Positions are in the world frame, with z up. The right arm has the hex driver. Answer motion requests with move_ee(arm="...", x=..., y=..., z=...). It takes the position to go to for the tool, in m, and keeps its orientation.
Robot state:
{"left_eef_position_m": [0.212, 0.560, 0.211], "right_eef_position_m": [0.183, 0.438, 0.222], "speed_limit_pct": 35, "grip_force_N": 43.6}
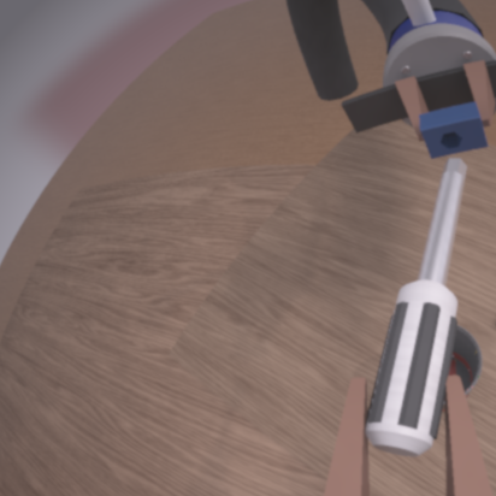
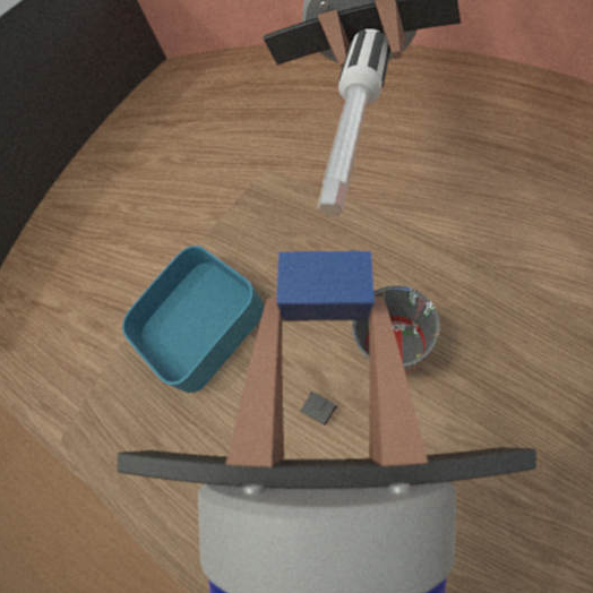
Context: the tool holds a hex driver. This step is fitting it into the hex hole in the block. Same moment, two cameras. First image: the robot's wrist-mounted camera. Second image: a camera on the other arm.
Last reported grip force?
43.6 N

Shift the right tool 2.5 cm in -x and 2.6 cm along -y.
move_ee(arm="right", x=0.158, y=0.412, z=0.222)
